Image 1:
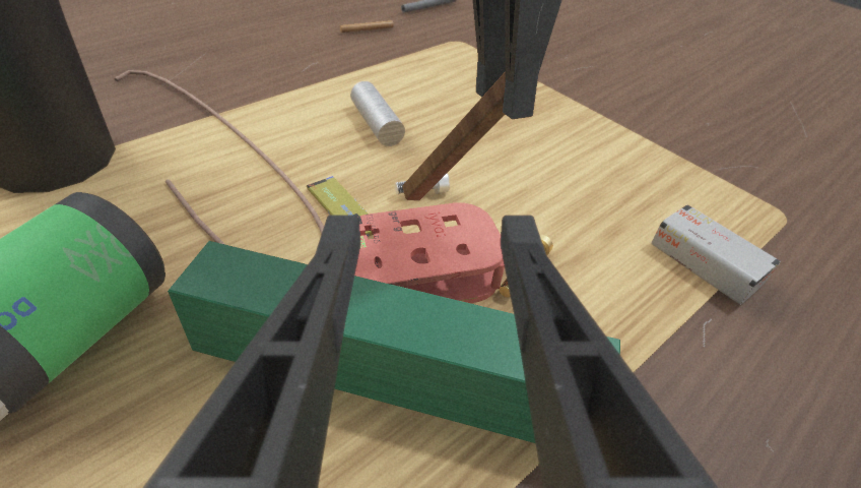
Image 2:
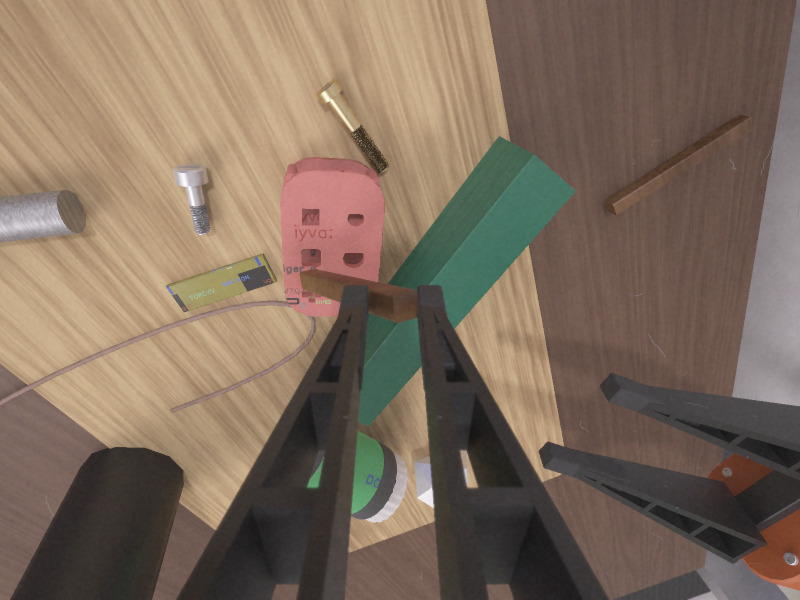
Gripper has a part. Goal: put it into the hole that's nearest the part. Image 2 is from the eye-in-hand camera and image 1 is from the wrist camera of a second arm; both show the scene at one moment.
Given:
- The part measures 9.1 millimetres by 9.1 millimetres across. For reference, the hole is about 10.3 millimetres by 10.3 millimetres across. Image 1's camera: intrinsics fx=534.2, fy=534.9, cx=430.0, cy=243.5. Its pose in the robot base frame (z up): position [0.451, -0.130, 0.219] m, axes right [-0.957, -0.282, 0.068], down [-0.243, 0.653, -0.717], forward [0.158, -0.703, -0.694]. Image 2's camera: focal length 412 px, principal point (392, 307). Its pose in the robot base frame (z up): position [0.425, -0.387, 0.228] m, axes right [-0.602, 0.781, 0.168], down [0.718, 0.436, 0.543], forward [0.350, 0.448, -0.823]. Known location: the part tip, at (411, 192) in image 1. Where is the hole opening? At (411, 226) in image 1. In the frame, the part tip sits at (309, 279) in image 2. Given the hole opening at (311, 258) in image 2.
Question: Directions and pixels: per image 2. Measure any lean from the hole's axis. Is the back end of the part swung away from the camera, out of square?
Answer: No
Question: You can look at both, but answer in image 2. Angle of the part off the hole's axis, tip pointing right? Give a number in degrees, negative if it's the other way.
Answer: -20.1
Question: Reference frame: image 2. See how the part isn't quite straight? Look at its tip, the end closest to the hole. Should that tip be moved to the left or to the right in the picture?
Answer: Right
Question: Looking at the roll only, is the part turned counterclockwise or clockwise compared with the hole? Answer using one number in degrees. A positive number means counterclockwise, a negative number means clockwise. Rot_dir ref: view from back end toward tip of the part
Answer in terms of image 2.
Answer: 5.5
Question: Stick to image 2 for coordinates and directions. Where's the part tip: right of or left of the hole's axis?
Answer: left
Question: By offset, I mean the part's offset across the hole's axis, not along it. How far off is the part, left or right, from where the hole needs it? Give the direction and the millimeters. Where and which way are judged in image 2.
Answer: 0.9 mm left
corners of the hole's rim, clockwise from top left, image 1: (399, 221), (417, 218), (422, 231), (403, 234)
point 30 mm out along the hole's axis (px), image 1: (413, 181)
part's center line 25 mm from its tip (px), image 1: (436, 165)
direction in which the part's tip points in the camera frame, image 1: [-0.51, 0.44, 0.74]
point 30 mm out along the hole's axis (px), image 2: (311, 286)
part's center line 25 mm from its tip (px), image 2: (329, 284)
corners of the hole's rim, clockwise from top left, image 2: (301, 248), (321, 249), (321, 266), (301, 266)
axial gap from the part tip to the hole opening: 22.2 mm
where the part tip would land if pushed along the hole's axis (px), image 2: (309, 258)
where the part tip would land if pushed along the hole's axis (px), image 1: (409, 225)
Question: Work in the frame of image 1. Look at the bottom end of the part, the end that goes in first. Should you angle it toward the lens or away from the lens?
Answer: toward
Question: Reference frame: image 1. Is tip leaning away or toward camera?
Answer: away
